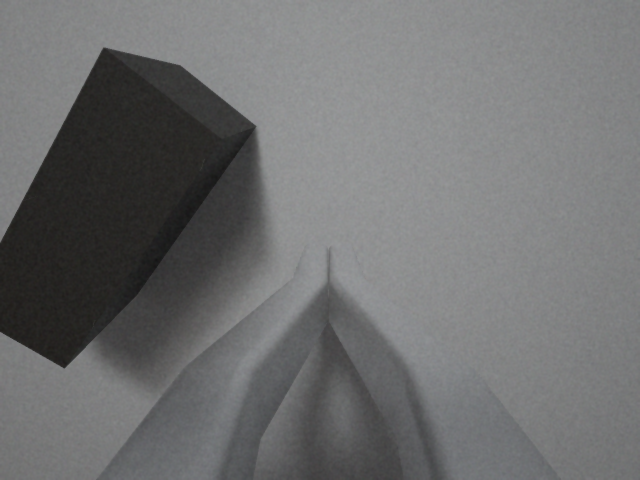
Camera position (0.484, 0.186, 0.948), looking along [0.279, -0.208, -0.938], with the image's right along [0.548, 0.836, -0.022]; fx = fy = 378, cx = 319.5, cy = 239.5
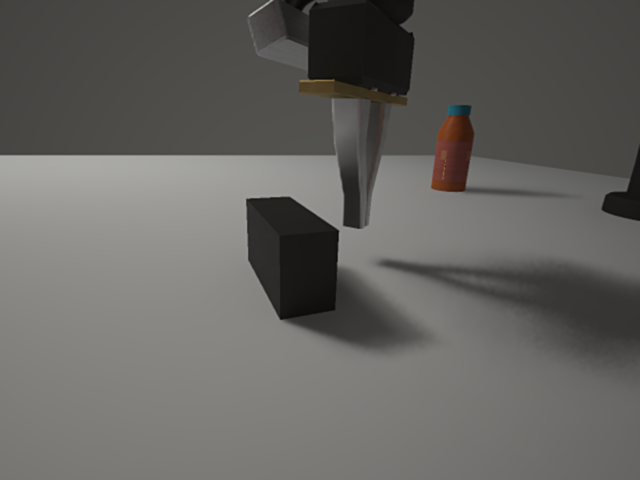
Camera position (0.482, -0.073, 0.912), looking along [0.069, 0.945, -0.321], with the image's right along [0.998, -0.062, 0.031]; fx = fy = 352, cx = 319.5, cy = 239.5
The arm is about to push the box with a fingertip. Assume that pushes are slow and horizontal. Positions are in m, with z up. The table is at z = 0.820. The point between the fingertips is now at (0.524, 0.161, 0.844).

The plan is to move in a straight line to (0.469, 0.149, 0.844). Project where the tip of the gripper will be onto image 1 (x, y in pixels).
(181, 129)

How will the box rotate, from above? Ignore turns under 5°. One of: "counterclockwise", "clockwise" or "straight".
counterclockwise
